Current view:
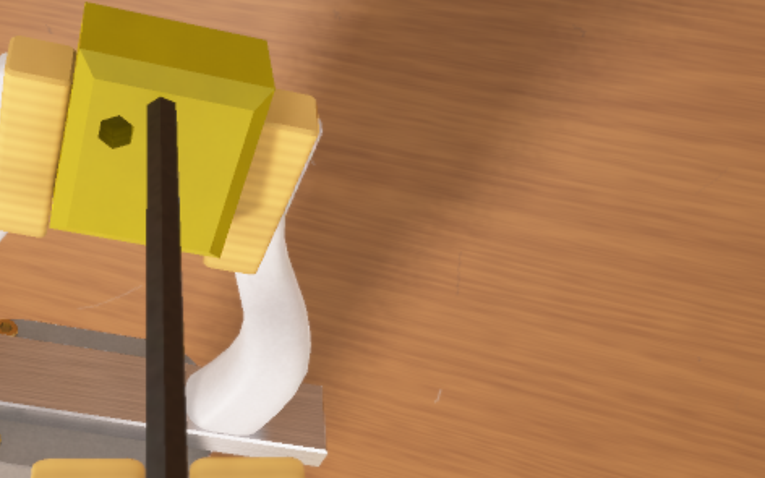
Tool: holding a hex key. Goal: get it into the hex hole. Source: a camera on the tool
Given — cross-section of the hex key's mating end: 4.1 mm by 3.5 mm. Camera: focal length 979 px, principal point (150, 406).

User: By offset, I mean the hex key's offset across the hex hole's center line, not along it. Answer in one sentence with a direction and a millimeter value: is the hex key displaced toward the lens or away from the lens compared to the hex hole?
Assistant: It is displaced 5.4 mm toward the lens.
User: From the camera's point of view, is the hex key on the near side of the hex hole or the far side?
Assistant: The near side.
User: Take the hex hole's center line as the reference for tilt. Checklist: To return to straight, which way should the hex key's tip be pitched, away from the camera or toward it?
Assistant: The tip should be pitched 4° away from the camera.
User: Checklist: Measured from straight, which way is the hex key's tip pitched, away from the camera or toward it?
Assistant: The tip is pitched 4° toward the camera.
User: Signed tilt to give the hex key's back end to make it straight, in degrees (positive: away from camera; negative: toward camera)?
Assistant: -4°
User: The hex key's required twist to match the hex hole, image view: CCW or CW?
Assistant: CW
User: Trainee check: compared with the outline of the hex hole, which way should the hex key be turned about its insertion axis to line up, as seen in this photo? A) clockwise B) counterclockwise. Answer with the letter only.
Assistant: A
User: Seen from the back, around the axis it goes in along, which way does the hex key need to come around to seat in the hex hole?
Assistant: Clockwise
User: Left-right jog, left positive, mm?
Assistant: 5.6 mm
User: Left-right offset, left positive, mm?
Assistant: -5.6 mm
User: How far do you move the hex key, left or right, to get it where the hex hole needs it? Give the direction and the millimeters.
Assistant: 5.6 mm left
